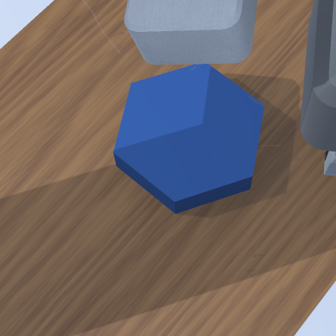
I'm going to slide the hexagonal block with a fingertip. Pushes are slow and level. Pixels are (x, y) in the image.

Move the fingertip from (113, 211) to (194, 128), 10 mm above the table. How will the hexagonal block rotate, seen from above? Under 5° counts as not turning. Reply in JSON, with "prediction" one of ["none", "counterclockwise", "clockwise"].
{"prediction": "none"}
